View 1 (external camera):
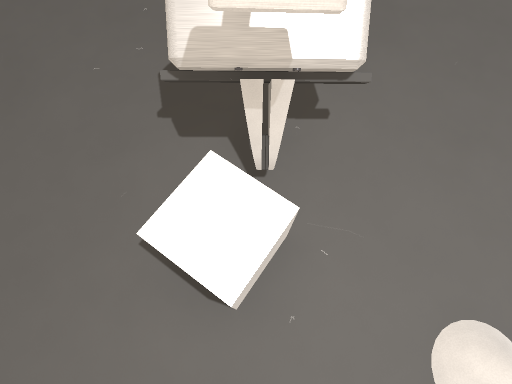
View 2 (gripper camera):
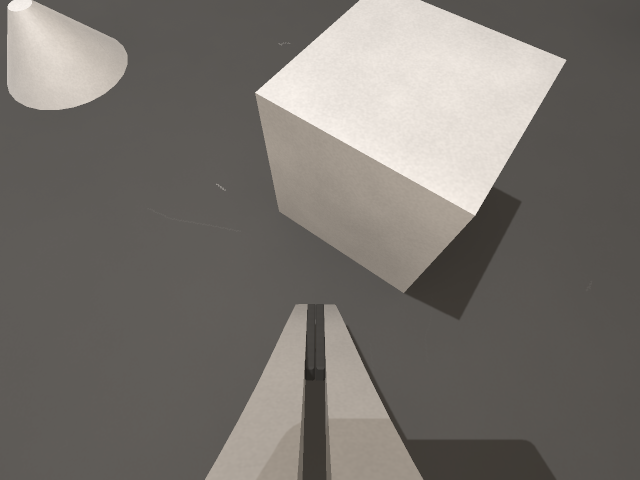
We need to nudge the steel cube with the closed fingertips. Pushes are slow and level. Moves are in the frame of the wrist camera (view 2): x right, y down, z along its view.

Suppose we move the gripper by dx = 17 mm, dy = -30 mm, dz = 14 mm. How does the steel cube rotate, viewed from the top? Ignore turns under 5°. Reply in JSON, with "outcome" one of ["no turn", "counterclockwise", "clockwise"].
{"outcome": "no turn"}

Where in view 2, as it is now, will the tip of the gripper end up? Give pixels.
[364, 213]

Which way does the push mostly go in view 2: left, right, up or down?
up
